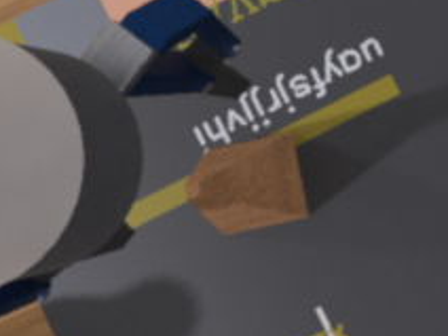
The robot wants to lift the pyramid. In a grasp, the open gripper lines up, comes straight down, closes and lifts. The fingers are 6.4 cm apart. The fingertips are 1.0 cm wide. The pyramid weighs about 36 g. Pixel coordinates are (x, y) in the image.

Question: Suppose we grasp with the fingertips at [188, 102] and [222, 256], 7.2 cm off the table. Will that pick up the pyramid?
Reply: Yes
